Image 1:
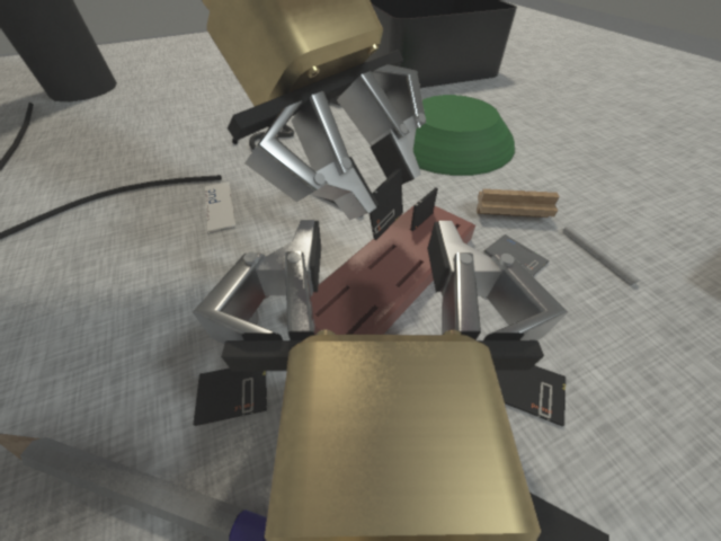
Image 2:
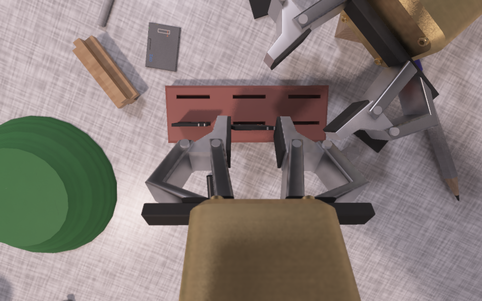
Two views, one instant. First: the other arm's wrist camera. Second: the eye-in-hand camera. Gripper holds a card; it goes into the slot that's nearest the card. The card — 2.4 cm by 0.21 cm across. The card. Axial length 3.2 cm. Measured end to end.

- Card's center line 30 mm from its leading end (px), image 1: (384, 186)
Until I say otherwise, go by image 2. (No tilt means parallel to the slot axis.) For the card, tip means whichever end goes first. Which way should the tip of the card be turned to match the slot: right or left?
Right
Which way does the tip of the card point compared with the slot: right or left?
Left
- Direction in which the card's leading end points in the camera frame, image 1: [0.14, 0.51, 0.85]
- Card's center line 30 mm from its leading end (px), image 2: (255, 128)
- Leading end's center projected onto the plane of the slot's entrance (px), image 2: (242, 124)
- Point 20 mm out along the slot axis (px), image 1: (383, 231)
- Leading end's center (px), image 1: (388, 226)
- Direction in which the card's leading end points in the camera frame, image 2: [-0.23, -0.15, 0.96]
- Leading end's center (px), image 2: (242, 125)
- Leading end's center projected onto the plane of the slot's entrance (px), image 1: (386, 250)
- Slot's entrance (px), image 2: (249, 123)
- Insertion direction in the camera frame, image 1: [0.01, 0.65, 0.76]
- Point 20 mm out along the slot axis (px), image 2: (251, 124)
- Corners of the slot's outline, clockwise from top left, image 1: (367, 267), (393, 244), (396, 246), (370, 269)
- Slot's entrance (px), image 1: (382, 256)
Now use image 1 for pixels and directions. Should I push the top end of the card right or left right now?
Right
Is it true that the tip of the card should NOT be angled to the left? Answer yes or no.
no
